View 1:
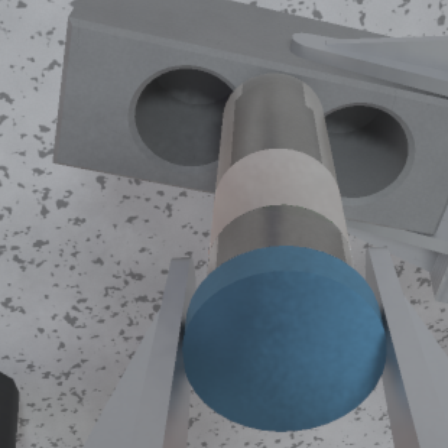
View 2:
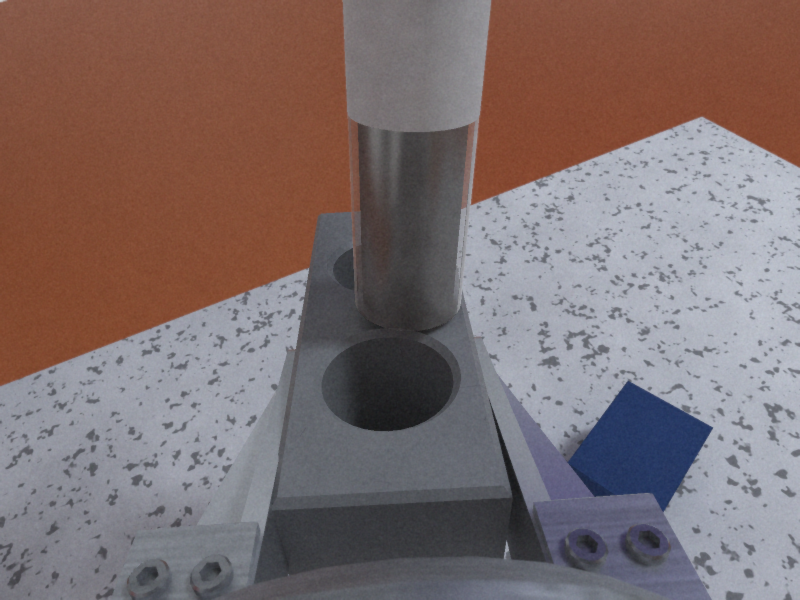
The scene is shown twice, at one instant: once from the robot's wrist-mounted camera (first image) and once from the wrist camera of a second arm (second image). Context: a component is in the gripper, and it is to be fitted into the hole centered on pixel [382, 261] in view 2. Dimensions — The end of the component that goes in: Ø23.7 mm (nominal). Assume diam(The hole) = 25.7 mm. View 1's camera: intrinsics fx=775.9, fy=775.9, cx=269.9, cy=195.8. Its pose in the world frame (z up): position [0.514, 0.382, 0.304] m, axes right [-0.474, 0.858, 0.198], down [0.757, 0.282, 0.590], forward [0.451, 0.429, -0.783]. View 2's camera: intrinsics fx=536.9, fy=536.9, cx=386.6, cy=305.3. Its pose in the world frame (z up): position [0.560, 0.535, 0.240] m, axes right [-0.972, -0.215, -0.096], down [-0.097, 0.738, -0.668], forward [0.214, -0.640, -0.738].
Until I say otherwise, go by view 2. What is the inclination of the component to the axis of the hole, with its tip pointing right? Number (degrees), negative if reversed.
-3
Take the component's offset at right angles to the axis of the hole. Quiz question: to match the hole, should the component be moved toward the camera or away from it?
Away from it
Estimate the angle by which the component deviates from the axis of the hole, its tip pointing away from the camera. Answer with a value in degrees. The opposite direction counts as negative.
-1
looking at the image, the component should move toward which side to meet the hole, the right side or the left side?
the left side
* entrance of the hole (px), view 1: (188, 121)
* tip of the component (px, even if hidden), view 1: (273, 119)
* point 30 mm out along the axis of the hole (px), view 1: (178, 186)
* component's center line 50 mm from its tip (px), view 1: (278, 227)
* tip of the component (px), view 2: (407, 302)
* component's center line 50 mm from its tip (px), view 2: (414, 63)
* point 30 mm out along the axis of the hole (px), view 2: (375, 146)
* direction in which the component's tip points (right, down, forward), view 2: [0.00, 0.82, 0.58]
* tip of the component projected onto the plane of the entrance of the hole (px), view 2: (407, 304)
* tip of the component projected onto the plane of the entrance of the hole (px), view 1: (273, 118)
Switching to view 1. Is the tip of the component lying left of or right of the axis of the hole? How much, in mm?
right, 20 mm
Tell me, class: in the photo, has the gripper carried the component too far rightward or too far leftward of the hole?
It has carried it too far rightward.
